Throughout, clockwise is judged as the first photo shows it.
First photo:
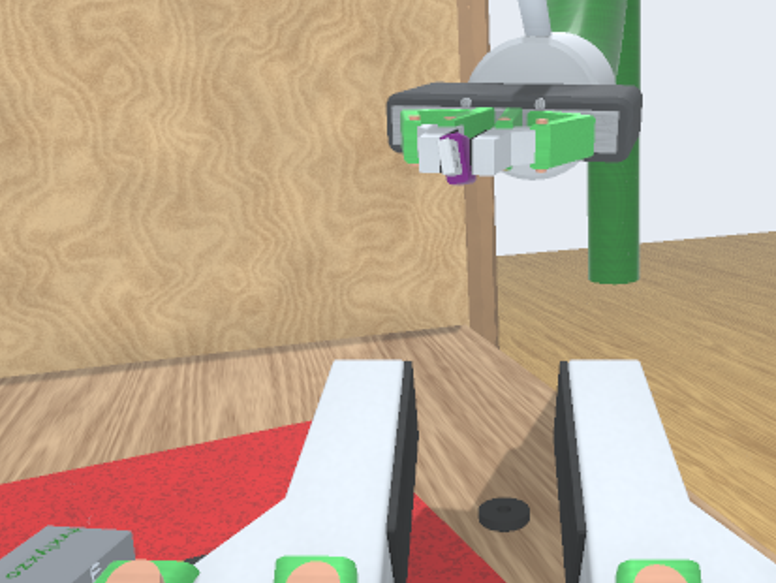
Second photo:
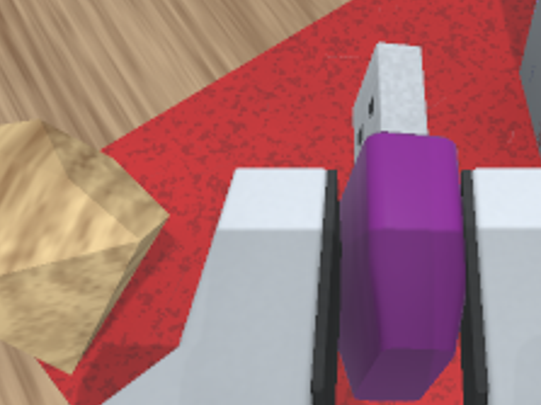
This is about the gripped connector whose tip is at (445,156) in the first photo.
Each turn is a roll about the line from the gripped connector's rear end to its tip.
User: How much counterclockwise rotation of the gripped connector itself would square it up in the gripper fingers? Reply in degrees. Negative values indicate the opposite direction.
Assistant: -14

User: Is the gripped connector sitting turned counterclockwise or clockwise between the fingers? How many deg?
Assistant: Counterclockwise, 14°
